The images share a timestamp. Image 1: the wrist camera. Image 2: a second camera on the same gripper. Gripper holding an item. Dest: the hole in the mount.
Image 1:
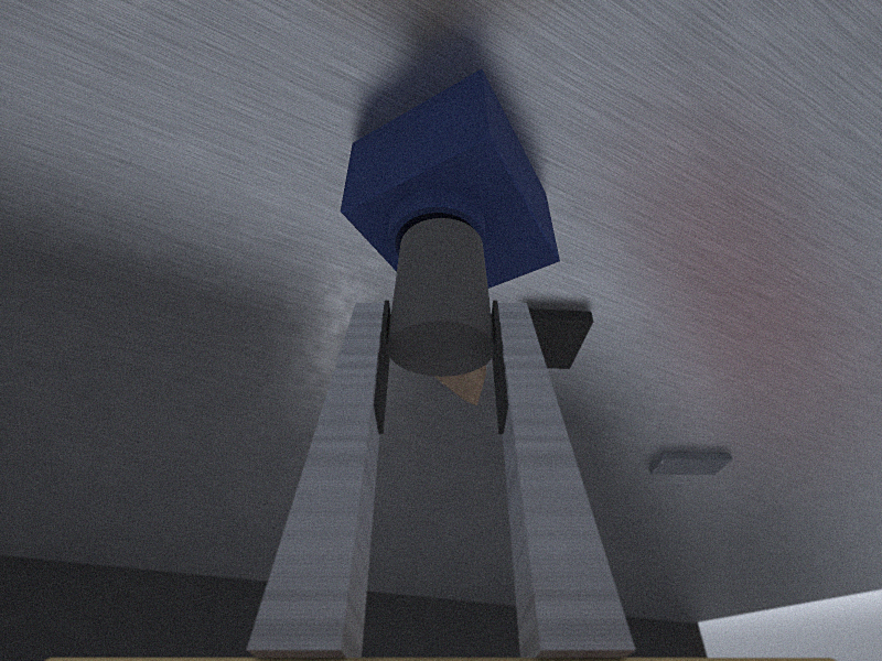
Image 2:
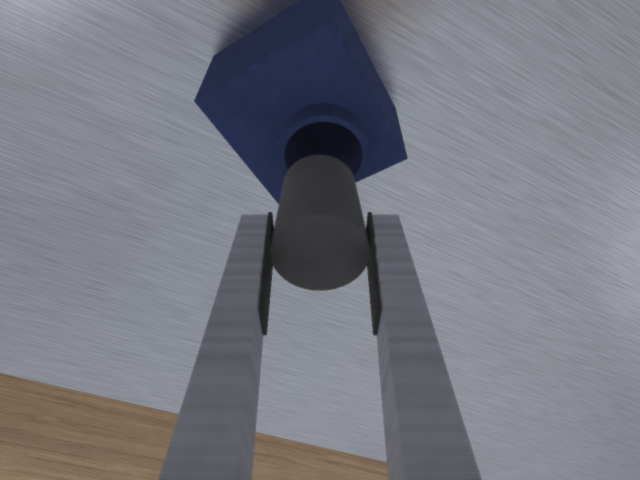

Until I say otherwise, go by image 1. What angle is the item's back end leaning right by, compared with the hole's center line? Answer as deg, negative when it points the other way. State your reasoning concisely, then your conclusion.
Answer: Leading end at x=441, y=248
30 mm back along its center line: x=440, y=337
If it were straight, that would be at x=442, y=331
The difference has a component of 1.4 px left
At about 4.01 px/mm, that's 1.4 / 4.01 = 0.3 mm
Its back end leans asin(0.3 / 30) = 1° that way, so its leading end points right
So: -1
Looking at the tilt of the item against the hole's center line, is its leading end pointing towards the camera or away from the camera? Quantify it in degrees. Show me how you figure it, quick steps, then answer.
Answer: If it were straight, the item would be seen about 43° from end-on
It's seen about 48° from end-on
Its back end leans 48 - 43 = 5° away from the camera, so its leading end points towards the camera
So: 5 deg towards
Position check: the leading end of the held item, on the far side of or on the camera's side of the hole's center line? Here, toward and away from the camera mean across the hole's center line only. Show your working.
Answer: Image 1: leading end at x=441, y=248, hole at x=437, y=246
Image 2: leading end at x=319, y=186, hole at x=323, y=157
Let g be the gap along the axis, d the offset away from image 1's camera, and s the offset to the right in image 1
s ≈ 1.3 mm
In image 1 it looks 0.6 mm out along the axis: 0.68 g + 0.73 d = 0.6
In image 2 it looks 9.5 mm out along the axis: 0.54 g - 0.84 d = 9.5
Solving: g = 7.7 mm, d = -6.4 mm
So: Camera's side
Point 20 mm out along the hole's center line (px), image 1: x=437, y=295
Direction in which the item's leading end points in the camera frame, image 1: [0.01, -0.84, 0.55]
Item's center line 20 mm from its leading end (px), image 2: x=319, y=223
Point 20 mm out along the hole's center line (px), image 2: x=323, y=194
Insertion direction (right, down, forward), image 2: [0.00, -0.68, 0.73]
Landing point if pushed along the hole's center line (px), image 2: x=319, y=173
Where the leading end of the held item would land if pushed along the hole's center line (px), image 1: x=441, y=229
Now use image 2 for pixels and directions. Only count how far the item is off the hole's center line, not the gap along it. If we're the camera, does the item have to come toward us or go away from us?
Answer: toward us
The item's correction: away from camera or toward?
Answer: Toward the camera.
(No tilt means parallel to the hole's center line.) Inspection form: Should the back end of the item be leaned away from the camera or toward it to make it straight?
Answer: The back end should be leaned 5° away from the camera.
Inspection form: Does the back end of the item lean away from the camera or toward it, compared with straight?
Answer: The back end leans 5° toward the camera.
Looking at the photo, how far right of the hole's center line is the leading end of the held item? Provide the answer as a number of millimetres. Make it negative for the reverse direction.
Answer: -1.3
